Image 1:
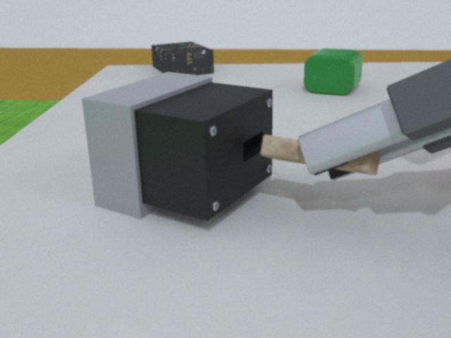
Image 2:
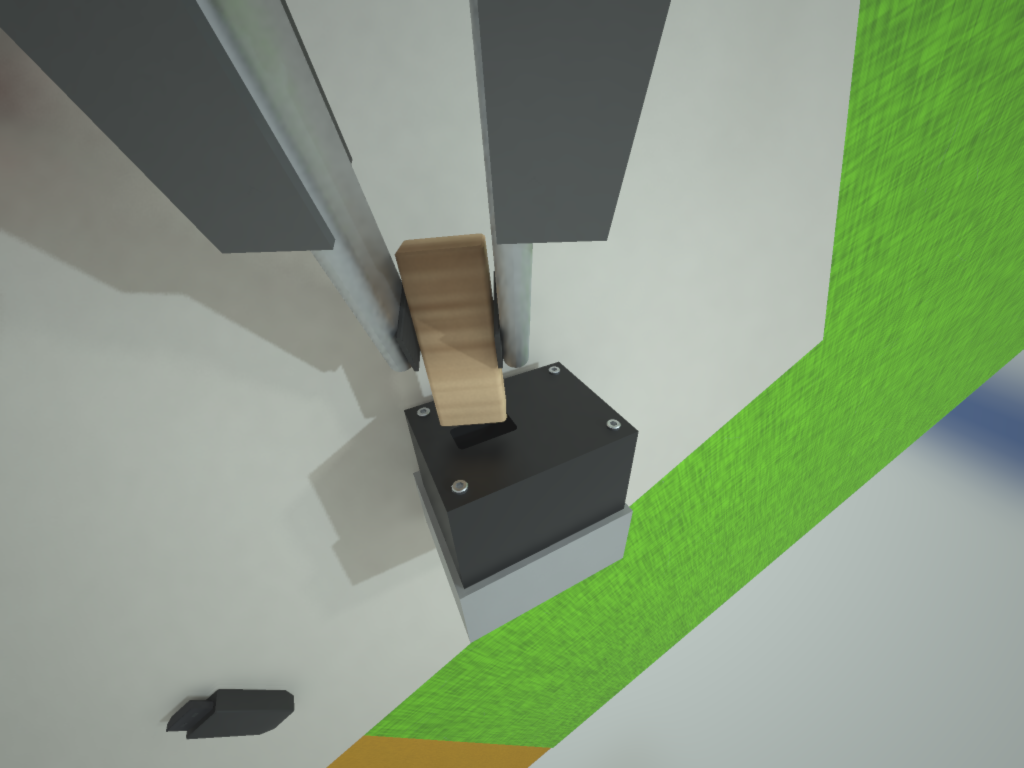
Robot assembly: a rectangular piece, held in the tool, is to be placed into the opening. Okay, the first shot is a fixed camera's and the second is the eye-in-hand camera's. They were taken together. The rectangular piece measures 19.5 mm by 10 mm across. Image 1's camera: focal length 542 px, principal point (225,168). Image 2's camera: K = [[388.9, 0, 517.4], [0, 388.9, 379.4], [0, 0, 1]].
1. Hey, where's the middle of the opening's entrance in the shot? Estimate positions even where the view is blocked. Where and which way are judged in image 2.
(483,429)
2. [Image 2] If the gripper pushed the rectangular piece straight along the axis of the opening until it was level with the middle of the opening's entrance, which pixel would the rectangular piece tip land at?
(476,432)
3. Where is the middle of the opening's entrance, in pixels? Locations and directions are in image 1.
(253,146)
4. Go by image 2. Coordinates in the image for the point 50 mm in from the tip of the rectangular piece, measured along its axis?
(441,248)
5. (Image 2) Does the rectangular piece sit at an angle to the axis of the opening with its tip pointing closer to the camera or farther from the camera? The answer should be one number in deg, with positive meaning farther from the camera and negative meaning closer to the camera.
1
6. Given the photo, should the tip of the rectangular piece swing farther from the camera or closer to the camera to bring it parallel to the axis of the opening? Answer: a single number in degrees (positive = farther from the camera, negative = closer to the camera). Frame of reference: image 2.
-1
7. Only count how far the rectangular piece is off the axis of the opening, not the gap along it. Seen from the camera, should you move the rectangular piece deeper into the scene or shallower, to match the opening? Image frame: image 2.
Deeper
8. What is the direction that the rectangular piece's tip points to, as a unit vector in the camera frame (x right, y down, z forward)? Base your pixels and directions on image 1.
[-0.87, -0.16, 0.46]
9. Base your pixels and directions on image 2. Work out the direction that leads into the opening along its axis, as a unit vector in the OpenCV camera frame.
[0.04, 0.82, 0.57]
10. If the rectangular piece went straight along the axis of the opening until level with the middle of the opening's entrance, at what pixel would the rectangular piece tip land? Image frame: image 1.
(255,144)
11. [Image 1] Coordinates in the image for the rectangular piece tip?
(269,147)
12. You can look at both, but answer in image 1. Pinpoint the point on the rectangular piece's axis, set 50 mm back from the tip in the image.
(371,162)
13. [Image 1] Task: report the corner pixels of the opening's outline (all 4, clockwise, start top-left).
(243,142), (263,130), (263,150), (243,162)
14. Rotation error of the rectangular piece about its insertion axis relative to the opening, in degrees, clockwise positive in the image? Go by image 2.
+25
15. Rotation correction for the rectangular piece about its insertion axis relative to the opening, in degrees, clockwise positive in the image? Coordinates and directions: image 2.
-25
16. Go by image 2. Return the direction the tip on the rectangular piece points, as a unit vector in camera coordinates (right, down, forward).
[0.08, 0.80, 0.60]
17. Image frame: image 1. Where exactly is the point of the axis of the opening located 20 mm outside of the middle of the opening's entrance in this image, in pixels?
(290,153)
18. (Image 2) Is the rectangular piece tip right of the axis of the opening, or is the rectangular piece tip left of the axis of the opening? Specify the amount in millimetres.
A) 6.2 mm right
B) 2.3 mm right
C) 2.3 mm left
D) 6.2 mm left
C
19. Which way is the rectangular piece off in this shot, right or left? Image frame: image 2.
It's off to the left.
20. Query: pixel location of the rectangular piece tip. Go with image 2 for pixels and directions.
(474,413)
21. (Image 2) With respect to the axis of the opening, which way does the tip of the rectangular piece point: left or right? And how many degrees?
Right, 3 degrees
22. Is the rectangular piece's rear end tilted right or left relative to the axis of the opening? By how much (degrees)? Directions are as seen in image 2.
Left, 3 degrees
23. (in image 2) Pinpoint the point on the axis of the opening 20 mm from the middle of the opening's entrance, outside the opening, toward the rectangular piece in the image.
(477,377)
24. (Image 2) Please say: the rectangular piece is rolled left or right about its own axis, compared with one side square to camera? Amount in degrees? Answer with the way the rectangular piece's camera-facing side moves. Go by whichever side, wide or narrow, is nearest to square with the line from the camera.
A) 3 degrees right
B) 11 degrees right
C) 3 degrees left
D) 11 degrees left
D
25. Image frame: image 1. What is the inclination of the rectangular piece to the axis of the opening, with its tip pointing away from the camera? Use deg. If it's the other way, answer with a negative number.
-3
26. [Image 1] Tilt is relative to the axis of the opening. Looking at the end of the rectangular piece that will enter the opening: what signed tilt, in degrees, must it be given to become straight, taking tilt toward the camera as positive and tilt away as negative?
-3°
